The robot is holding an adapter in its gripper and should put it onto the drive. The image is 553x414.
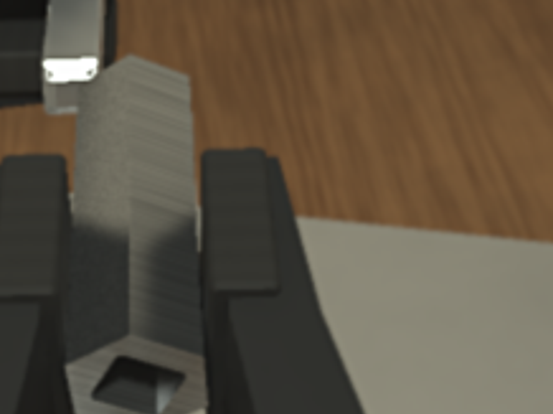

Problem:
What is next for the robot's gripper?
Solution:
Tilt the adapter's back end 11.8° closer to the camera, pivoting on its leading end. Roll it 26.4° counterclockwise, as seen from its back end. Move the adapter 7.1 mm left. Then guide it straight on.
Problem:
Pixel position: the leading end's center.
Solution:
[136, 104]
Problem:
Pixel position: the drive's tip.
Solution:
[71, 93]
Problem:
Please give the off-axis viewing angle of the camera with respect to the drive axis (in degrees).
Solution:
26.1°
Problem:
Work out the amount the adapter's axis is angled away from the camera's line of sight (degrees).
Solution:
38.4°
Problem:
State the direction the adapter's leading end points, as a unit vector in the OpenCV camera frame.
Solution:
[0.00, -0.73, 0.68]
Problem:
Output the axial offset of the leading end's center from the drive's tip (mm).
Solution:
2.2 mm
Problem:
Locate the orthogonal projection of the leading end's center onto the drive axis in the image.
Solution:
[70, 102]
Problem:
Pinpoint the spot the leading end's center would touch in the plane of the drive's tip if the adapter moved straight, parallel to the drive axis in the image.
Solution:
[136, 95]
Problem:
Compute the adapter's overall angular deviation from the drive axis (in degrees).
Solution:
11.8°
